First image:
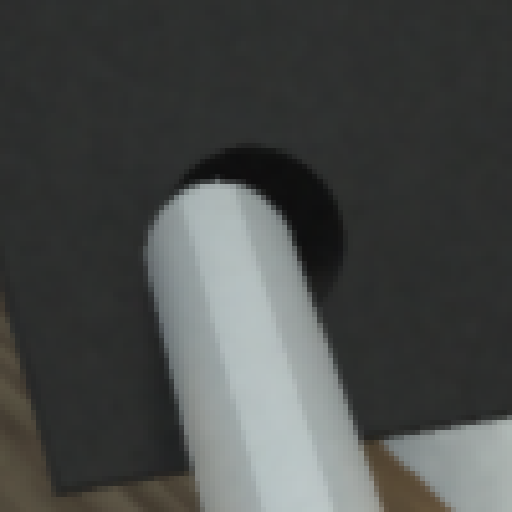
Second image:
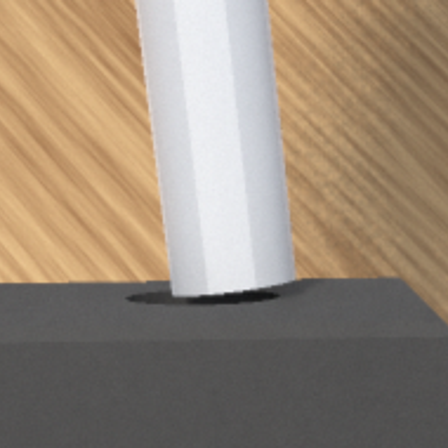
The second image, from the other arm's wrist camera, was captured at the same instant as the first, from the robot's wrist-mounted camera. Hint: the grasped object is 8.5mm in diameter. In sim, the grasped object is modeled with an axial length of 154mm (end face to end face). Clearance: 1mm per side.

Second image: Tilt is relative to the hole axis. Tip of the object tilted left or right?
Right
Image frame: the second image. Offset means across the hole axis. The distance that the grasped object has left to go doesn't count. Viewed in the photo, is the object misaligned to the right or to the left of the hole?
Right
